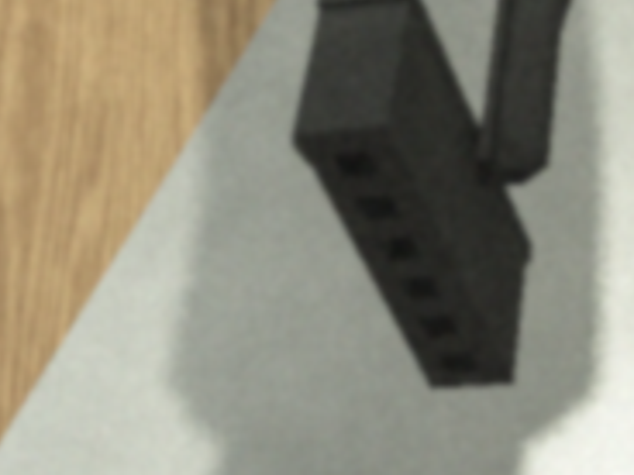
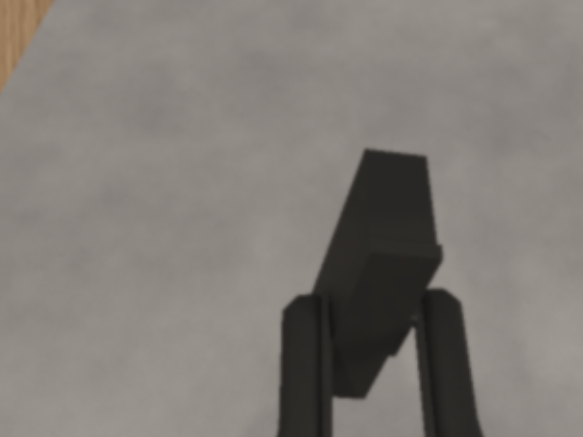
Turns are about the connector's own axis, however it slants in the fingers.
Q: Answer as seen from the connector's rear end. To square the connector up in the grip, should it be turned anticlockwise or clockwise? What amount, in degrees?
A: Anticlockwise, 15.4 degrees
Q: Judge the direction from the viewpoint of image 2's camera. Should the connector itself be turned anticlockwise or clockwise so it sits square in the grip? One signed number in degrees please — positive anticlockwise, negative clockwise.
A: 15.4
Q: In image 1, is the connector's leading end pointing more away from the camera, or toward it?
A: Toward
